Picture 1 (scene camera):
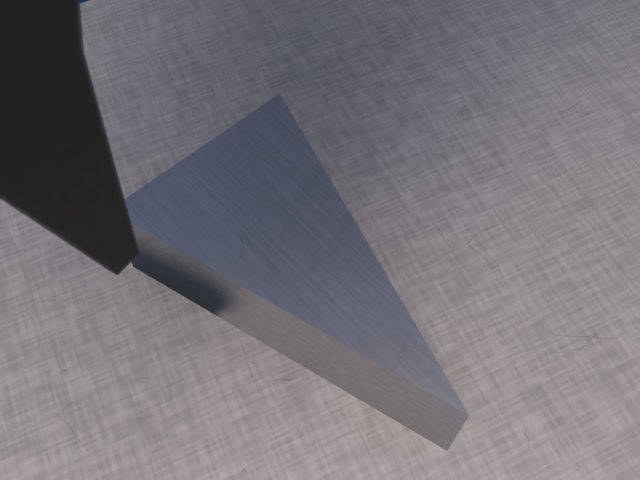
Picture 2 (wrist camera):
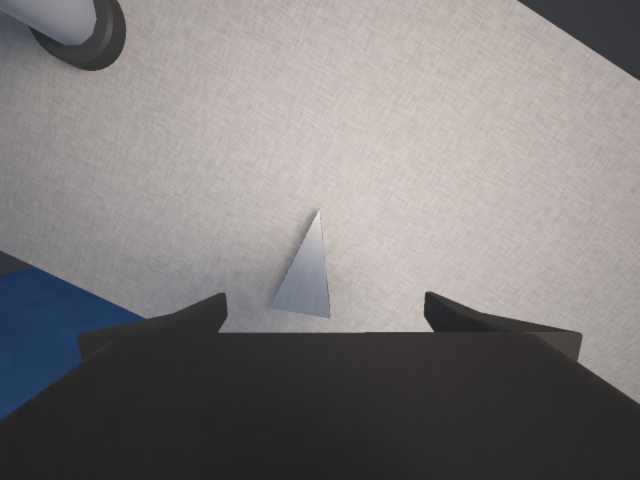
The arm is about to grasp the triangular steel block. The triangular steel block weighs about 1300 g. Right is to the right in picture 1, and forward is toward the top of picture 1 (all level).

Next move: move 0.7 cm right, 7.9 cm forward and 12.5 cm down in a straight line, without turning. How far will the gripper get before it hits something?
All the way
